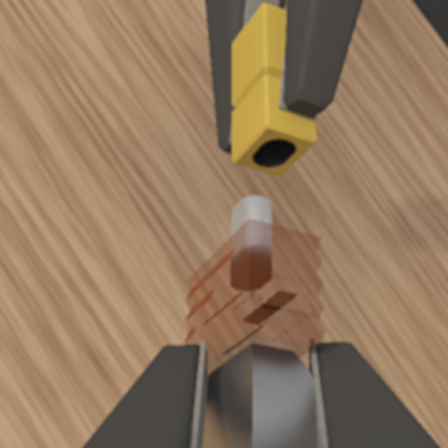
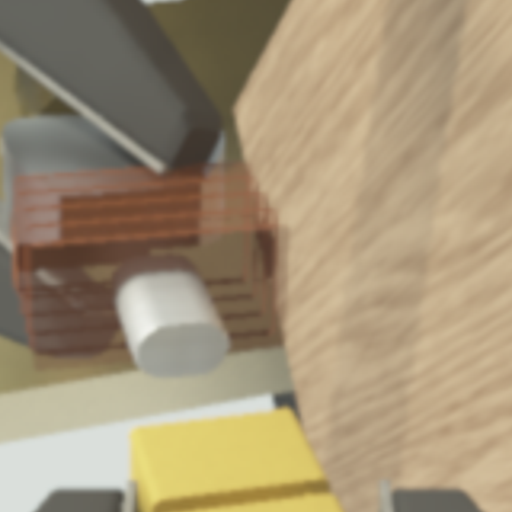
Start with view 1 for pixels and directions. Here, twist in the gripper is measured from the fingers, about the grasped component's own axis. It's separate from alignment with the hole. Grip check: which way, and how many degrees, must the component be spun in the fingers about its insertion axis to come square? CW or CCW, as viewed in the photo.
CCW 28°
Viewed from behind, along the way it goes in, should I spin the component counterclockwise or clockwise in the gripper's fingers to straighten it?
counterclockwise
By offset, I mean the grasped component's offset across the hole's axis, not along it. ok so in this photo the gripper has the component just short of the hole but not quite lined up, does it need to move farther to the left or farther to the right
farther to the right
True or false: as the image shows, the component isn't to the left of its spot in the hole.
False
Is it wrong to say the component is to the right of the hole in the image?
Yes
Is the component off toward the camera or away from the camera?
toward the camera
